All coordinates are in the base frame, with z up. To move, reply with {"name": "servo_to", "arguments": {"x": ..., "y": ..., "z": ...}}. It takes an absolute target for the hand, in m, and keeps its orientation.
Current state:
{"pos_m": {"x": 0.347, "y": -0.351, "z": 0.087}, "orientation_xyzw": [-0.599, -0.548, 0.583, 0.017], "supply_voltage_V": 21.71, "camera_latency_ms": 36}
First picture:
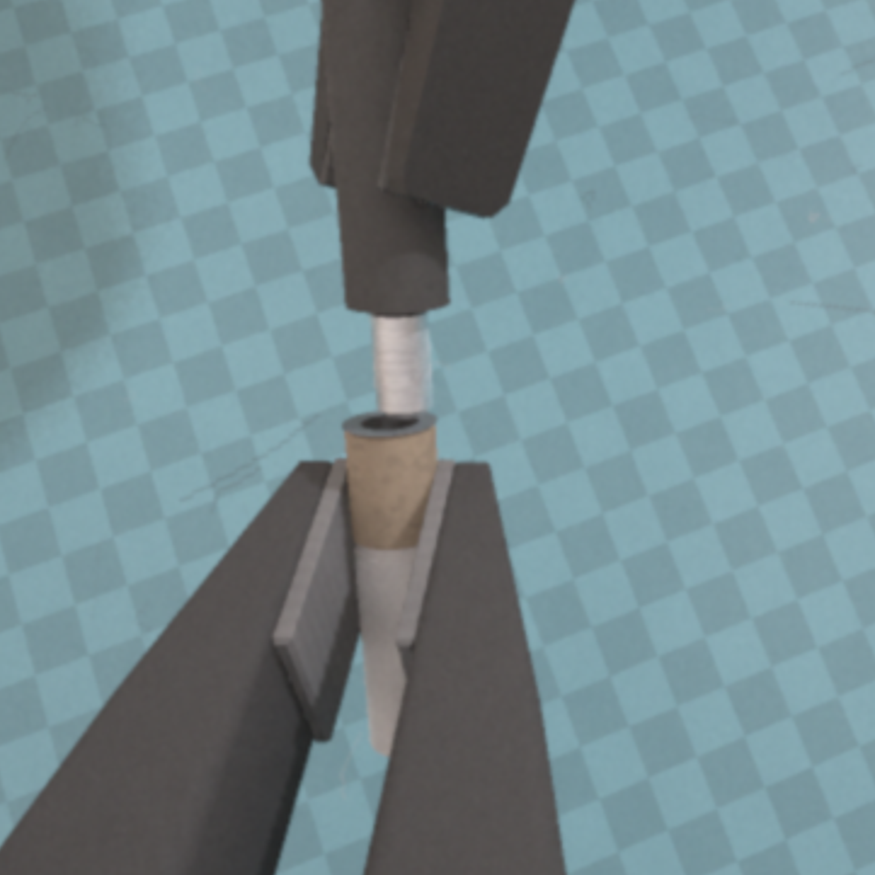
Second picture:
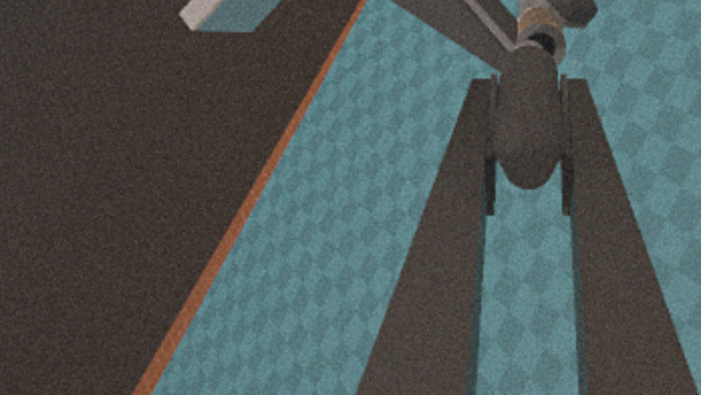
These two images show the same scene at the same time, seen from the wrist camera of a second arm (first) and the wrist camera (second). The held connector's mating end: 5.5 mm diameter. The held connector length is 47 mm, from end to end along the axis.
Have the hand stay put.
{"name": "servo_to", "arguments": {"x": 0.347, "y": -0.351, "z": 0.087}}
